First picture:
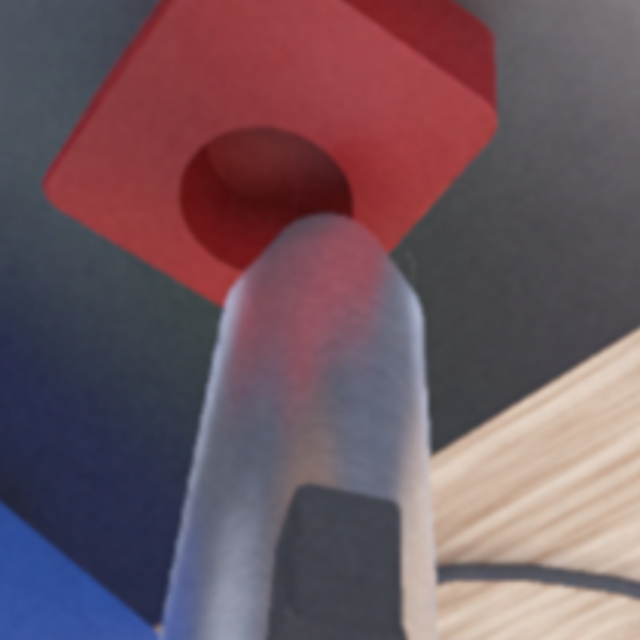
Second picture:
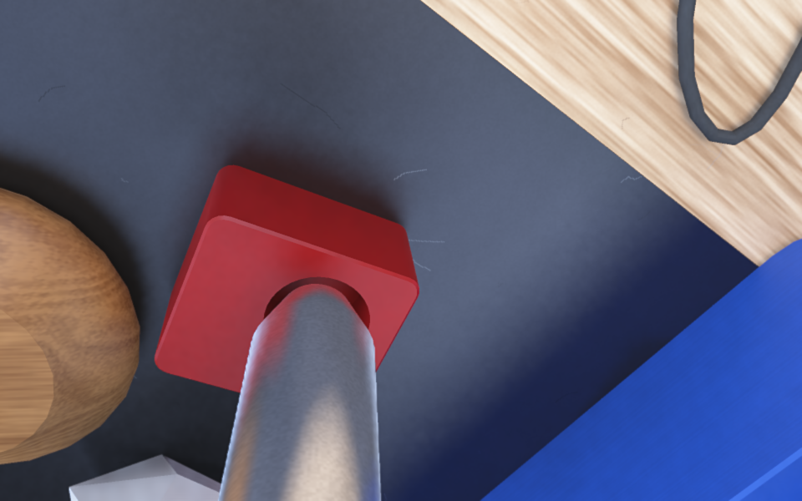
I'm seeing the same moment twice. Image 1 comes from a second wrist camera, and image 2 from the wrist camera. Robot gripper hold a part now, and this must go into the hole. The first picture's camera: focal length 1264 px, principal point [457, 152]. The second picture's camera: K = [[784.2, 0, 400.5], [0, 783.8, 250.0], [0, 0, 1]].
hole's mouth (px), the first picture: [266, 204]
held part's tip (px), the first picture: [327, 265]
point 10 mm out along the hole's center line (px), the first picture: [255, 241]
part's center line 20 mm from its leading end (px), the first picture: [321, 349]
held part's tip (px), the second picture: [316, 315]
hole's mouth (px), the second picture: [317, 321]
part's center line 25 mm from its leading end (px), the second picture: [310, 382]
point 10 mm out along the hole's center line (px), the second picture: [317, 346]
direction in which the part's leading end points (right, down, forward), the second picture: [-0.05, -0.45, 0.89]
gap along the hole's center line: 12.2 mm
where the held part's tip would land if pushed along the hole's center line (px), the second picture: [315, 285]
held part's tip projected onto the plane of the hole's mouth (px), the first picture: [336, 218]
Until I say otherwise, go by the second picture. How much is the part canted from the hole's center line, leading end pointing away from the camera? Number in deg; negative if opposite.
+4
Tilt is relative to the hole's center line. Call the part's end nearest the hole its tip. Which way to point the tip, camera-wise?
Toward the camera.
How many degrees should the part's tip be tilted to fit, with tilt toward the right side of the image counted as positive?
-3°
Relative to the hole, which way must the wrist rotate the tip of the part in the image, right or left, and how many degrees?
Left, 3 degrees
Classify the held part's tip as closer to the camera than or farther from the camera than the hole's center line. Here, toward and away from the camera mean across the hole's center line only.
closer
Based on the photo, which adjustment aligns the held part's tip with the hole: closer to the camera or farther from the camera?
farther
